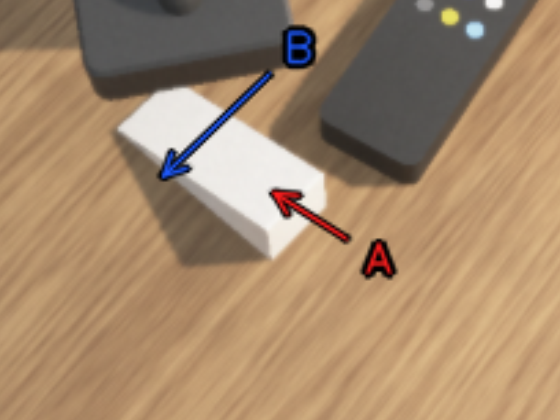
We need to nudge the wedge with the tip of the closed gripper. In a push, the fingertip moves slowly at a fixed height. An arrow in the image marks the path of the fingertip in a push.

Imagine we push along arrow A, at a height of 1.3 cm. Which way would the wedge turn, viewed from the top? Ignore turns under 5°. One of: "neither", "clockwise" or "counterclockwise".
neither
